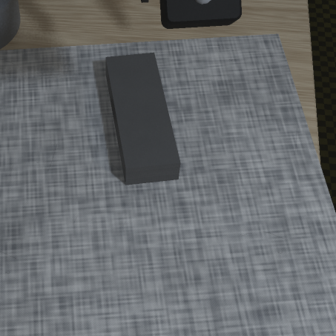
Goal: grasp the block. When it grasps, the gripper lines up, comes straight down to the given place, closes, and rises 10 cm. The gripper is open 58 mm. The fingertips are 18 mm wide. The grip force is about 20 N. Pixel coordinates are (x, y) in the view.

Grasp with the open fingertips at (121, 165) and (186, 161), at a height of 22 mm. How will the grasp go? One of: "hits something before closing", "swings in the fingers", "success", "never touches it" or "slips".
success
